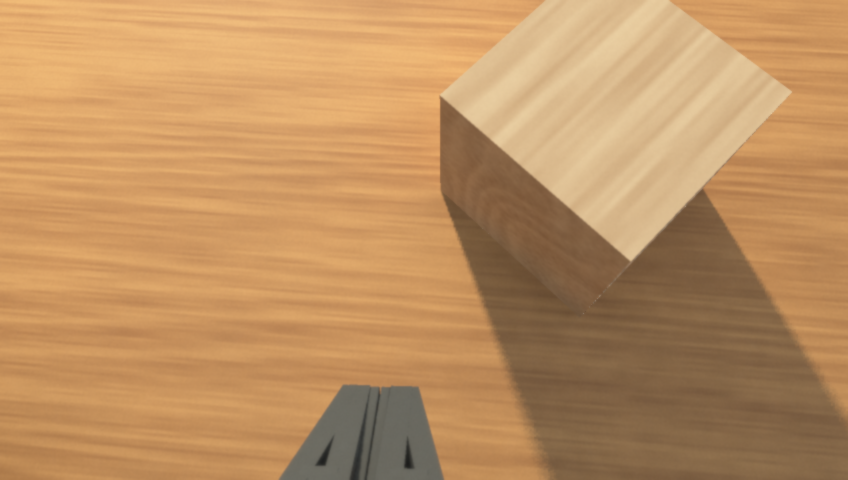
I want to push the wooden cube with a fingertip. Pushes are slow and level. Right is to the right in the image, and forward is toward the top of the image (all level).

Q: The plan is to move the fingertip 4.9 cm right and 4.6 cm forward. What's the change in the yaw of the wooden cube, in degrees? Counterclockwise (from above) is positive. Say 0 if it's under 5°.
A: 34

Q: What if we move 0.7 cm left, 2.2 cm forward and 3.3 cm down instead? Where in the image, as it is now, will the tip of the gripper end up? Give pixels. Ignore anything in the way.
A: (363, 332)

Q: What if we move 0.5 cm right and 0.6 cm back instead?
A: (410, 466)

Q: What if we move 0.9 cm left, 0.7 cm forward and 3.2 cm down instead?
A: (353, 405)

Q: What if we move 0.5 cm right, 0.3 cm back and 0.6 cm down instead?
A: (411, 449)

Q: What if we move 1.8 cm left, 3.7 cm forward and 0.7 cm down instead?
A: (292, 232)

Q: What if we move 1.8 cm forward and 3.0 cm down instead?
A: (395, 349)
